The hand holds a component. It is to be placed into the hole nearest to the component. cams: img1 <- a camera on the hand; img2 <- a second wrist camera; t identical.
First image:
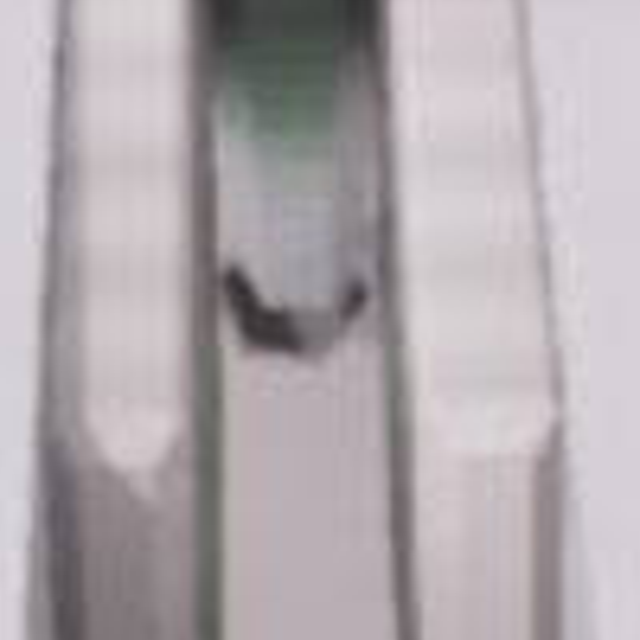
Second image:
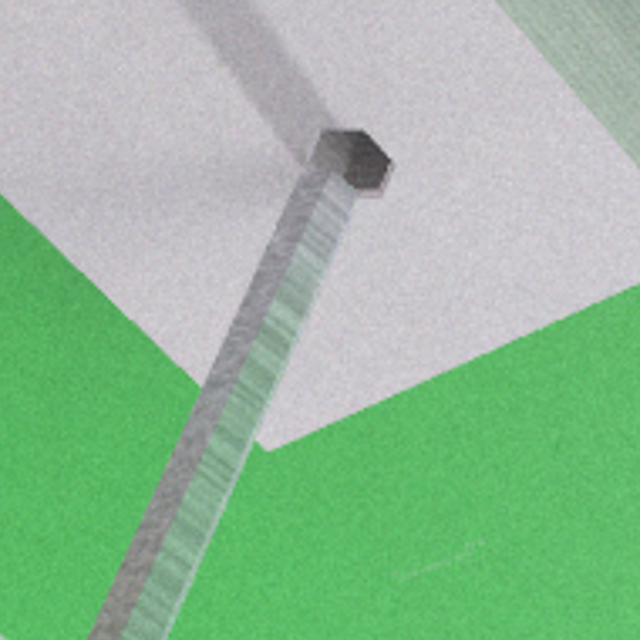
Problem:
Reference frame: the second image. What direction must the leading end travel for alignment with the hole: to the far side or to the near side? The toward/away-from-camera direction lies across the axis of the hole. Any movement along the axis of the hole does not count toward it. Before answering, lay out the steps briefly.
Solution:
Leading end at (328, 192), hole at (348, 164)
Gap along the axis ≈ 1.3 mm
Pushed straight in, it lands at (337, 171)
Its miss has a component of 11.0 px to the far side
Scale that way ≈ 17.15 px/mm
Offset = 11.0 / 17.15 = 0.6 mm
=> near side

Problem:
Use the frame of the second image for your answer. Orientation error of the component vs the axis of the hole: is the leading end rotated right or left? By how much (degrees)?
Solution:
right, 1 deg

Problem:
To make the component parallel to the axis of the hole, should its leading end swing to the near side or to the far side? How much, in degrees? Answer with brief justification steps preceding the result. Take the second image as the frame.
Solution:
If it were straight, the component would be seen about 45° from end-on
It's seen about 48° from end-on
Its back end leans 48 - 45 = 3° to the far side, so its leading end points to the near side
=> far side, 3 deg

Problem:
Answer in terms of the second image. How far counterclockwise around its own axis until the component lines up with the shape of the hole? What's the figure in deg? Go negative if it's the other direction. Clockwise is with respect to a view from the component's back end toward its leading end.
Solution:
-9
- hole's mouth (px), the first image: (295, 286)
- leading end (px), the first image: (298, 254)
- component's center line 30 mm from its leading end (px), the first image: (293, 81)
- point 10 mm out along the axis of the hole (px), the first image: (293, 264)
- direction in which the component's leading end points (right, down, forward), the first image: [-0.01, 0.14, 0.99]
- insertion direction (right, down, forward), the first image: [-0.01, 0.09, 1.00]
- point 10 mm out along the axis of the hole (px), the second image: (281, 326)
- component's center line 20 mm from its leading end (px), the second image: (171, 540)
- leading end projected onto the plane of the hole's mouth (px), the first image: (298, 257)
